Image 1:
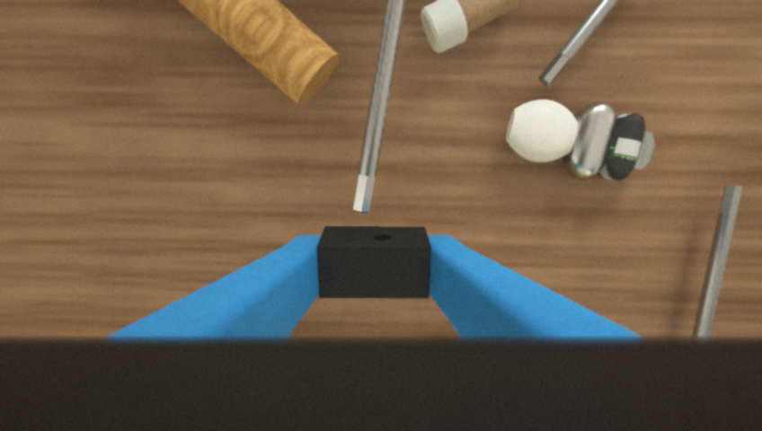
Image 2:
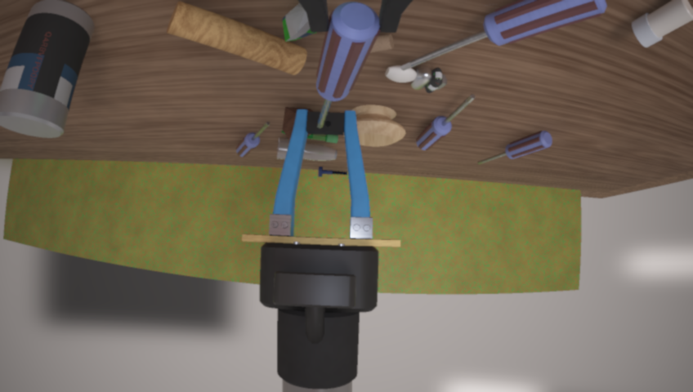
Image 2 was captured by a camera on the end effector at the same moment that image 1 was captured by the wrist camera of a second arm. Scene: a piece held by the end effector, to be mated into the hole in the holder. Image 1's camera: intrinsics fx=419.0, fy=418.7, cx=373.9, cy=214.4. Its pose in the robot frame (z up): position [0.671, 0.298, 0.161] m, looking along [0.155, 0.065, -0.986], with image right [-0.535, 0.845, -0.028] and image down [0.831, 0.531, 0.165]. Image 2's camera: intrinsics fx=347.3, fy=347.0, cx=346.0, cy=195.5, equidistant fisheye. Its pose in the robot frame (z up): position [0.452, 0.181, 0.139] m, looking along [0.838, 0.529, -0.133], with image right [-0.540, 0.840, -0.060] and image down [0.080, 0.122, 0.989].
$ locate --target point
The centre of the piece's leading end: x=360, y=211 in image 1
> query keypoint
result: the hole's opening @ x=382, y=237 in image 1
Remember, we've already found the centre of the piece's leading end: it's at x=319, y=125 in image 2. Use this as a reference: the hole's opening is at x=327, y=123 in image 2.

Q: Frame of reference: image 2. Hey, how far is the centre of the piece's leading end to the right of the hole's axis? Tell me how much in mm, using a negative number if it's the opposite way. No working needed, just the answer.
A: -6.1
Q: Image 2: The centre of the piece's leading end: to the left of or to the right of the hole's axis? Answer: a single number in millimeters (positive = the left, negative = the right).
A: 6.1
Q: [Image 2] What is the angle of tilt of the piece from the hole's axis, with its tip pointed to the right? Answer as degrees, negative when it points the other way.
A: -10
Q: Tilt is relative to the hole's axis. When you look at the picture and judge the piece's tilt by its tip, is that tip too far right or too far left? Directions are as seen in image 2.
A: The tip is too far left.
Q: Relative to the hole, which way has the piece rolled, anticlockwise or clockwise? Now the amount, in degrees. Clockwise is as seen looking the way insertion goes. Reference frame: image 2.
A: Can't tell exactly from this view: somewhere between 15° clockwise and 24° anticlockwise. I'd look again from closer, or from another side.
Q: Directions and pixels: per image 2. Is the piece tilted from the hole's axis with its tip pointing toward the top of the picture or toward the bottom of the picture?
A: Down
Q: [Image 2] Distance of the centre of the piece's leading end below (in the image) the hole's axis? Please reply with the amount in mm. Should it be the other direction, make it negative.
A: 3.7
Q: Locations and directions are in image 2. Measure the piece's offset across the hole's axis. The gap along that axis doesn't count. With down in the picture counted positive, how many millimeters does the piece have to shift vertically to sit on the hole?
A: -3.7 mm
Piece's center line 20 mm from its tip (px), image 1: x=373, y=137
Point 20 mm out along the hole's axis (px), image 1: x=382, y=168
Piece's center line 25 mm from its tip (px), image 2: x=323, y=115
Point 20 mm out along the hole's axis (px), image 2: x=326, y=118
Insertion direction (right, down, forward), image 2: [0.00, 0.00, 1.00]
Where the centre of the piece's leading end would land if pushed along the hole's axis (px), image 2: x=320, y=127
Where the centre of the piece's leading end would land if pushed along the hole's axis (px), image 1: x=361, y=242
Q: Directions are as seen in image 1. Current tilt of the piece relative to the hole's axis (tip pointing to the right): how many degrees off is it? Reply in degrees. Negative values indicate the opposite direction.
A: -10
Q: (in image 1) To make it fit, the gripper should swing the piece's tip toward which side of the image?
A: Right
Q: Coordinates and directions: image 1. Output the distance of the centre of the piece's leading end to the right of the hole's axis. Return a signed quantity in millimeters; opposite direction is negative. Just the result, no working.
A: -6.0
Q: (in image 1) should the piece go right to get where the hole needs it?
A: yes
